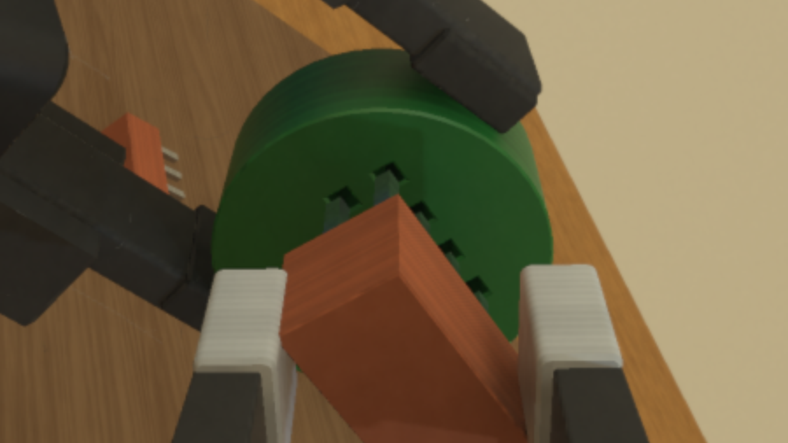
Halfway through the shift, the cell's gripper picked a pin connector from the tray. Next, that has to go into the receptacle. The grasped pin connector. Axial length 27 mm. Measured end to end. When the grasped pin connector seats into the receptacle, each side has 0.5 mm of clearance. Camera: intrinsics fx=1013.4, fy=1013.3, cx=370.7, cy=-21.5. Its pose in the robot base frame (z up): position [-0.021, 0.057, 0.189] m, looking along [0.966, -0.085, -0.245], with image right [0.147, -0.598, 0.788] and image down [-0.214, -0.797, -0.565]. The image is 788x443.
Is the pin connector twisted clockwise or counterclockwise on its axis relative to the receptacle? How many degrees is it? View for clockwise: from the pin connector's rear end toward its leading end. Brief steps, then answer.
Across its leading end, its midline runs from (377, 270) to (439, 238)
Matched to the receptacle, that would run from (377, 270) to (439, 238)
So it's rolled about 0°
Final answer: 0°

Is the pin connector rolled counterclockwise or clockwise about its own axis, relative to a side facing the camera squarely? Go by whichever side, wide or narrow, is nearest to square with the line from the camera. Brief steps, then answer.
Across its leading end, its midline runs from (377, 270) to (439, 238)
Square to the camera, that would run from (371, 255) to (445, 253)
So it's rolled about 30° counterclockwise
Final answer: counterclockwise

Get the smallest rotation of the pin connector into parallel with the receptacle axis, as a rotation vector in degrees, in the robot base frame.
[0, 0, 0]

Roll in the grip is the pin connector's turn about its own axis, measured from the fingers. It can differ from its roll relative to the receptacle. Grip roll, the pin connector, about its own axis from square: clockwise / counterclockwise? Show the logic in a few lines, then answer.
Across its leading end, its midline runs from (377, 270) to (439, 238)
Square in the fingers, that would run from (371, 255) to (445, 253)
So it's rolled about 31° counterclockwise
Final answer: counterclockwise

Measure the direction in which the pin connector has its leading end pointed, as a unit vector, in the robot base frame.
[0.98, 0.21, -0.01]

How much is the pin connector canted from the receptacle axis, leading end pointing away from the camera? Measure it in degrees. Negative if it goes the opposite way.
0

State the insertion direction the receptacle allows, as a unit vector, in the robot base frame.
[0.98, 0.21, 0.00]

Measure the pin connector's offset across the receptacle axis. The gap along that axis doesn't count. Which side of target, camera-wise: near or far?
Near.

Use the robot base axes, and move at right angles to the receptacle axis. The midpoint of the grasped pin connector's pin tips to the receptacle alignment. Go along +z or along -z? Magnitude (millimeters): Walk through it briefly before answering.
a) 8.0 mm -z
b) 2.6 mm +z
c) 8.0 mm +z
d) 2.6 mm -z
Move right ≈ 0.2 mm, along [0.12, -0.57, 0.81]
Move farther from the camera ≈ 4.6 mm, along [0.17, -0.79, -0.59]
z: 0.2 × 0.81 + 4.6 × -0.59 = -2.6 mm
Final answer: d

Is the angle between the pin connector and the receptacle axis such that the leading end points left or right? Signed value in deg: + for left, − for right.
0

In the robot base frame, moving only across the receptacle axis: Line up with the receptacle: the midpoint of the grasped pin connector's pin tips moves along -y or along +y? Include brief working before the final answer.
Move right ≈ 0.2 mm, along [0.12, -0.57, 0.81]
Move farther from the camera ≈ 4.6 mm, along [0.17, -0.79, -0.59]
y: 0.2 × -0.57 + 4.6 × -0.79 = -3.7 mm
Final answer: -y

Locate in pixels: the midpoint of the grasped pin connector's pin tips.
(408, 254)

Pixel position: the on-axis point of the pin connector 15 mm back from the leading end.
(411, 328)

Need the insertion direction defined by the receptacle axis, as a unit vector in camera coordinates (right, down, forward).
[0.02, -0.38, 0.93]

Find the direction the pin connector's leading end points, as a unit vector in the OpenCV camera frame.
[0.01, -0.38, 0.93]

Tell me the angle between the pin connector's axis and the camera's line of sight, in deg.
37

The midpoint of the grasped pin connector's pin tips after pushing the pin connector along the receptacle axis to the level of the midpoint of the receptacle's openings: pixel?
(407, 221)
